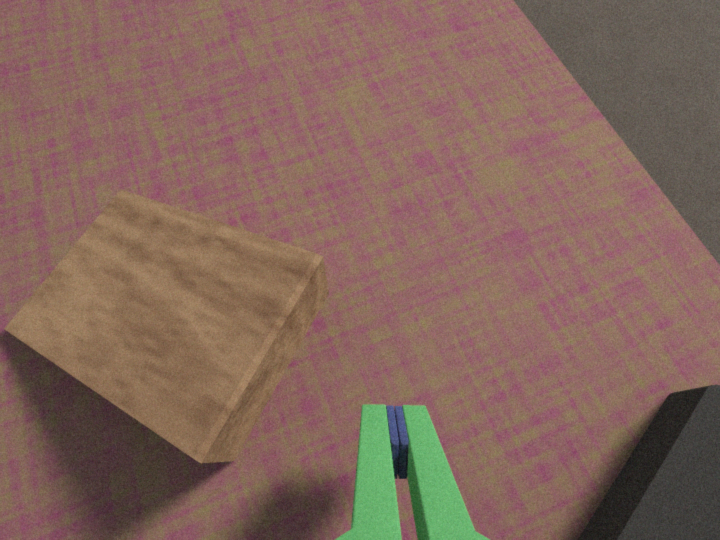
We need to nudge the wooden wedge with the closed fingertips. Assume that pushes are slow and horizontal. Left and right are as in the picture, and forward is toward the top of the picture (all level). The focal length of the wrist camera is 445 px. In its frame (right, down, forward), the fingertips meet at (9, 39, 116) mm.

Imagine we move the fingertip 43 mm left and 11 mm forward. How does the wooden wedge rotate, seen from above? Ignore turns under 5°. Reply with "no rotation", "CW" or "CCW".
CW
